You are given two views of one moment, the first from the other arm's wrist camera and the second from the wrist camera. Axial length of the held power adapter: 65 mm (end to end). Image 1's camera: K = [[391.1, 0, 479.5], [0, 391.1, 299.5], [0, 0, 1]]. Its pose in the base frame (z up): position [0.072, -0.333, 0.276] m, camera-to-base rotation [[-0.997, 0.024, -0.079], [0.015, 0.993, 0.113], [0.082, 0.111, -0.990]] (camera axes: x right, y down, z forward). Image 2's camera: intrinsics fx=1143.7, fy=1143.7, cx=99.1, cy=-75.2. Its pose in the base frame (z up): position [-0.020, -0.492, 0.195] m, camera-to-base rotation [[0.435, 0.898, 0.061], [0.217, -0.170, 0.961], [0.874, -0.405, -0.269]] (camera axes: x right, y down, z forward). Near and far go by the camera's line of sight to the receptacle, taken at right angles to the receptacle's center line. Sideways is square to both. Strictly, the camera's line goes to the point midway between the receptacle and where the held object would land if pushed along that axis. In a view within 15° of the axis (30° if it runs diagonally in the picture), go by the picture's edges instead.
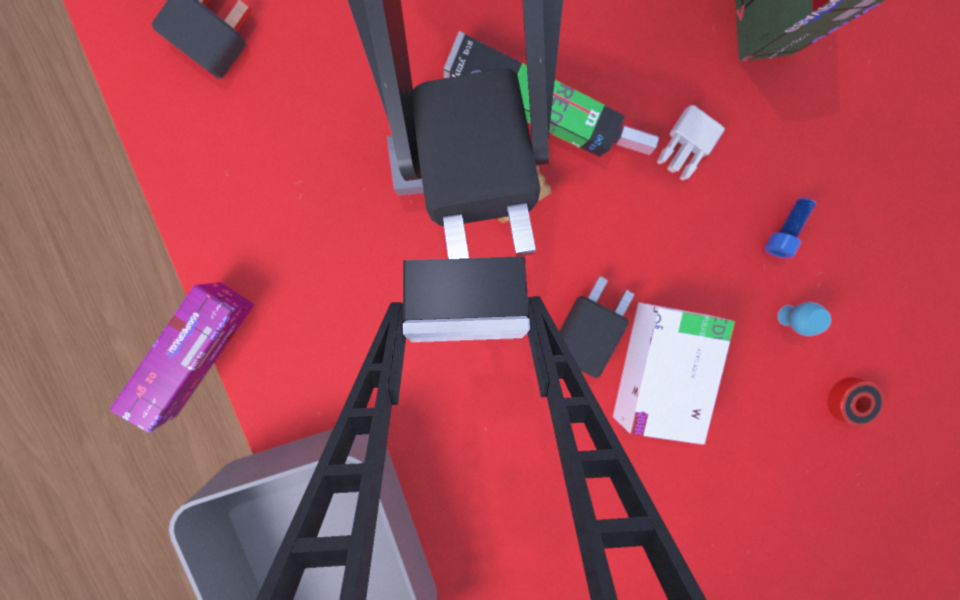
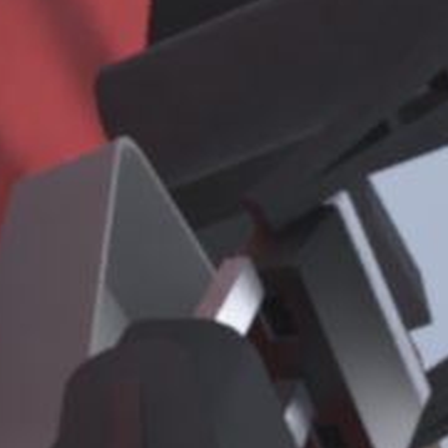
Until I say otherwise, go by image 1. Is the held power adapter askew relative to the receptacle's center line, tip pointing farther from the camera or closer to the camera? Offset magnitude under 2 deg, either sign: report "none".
none

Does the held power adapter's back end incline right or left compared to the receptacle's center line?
Left

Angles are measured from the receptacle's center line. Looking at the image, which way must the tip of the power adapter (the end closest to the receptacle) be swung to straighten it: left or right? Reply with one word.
left

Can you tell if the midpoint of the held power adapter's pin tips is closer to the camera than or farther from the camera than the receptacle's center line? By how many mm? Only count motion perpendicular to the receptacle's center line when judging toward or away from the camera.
Farther, 1.1 mm

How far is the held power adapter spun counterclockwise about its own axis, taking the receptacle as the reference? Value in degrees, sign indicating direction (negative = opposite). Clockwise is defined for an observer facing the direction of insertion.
-5

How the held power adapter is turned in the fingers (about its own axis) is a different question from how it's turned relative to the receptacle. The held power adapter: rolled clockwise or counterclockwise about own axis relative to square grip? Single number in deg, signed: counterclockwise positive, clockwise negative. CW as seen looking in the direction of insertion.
+6
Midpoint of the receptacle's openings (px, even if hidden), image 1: (464, 264)
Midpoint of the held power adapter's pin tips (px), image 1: (492, 259)
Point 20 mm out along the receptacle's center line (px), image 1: (462, 208)
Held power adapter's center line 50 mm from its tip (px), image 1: (470, 127)
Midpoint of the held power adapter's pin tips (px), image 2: (271, 334)
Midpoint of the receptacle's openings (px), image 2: (304, 382)
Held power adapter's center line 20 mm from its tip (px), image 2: (224, 434)
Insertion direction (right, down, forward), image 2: [0.49, -0.29, 0.82]
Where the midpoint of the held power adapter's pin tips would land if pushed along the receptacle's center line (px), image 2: (275, 328)
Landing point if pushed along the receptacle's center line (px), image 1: (493, 264)

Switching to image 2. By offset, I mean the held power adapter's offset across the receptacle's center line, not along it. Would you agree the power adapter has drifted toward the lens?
Yes

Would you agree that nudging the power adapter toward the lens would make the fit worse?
Yes
